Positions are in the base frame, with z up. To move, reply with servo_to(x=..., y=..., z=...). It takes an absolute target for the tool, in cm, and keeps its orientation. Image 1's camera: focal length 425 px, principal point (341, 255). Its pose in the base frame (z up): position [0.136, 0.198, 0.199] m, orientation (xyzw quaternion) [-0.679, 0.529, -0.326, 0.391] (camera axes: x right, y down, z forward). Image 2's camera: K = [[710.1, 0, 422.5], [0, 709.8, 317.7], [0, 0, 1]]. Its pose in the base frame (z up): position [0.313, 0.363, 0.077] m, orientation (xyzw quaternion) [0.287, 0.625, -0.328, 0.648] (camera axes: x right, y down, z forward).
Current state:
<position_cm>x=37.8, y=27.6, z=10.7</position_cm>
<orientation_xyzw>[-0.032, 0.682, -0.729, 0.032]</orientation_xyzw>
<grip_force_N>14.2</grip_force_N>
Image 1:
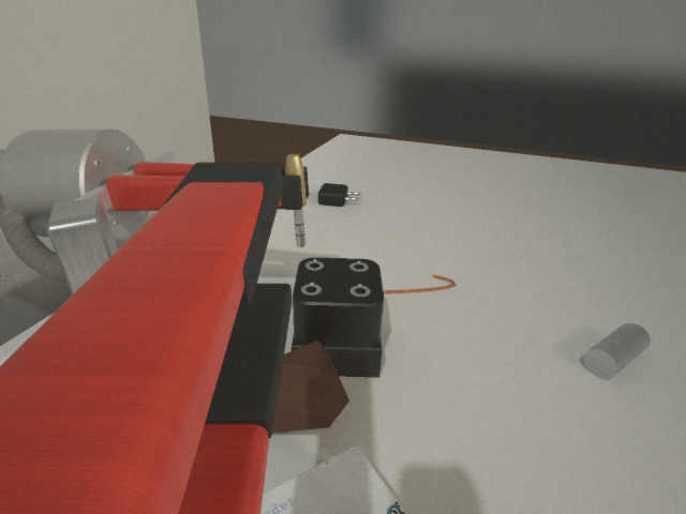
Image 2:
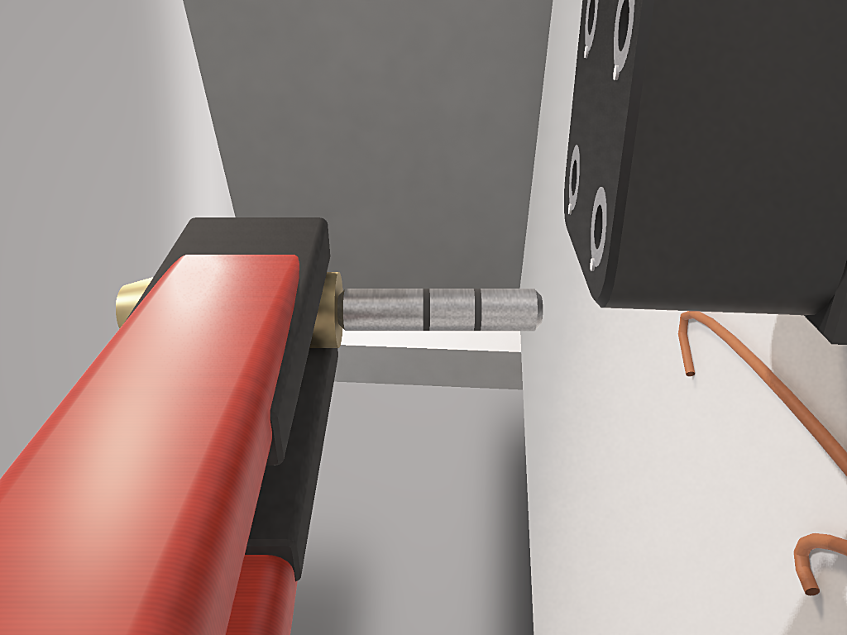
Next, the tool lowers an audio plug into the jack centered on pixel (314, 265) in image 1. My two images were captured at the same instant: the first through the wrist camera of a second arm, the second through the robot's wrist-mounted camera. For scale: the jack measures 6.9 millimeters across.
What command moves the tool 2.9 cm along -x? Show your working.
Now at x=37.8, y=27.6, z=10.7
Move by x=-2.9, y=0.0, z=0.0
x: 37.8 - 2.9 = 34.9
y: 27.6 + 0.0 = 27.6
z: 10.7 + 0.0 = 10.7
Answer: servo_to(x=34.9, y=27.6, z=10.7)

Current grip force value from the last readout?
14.2 N
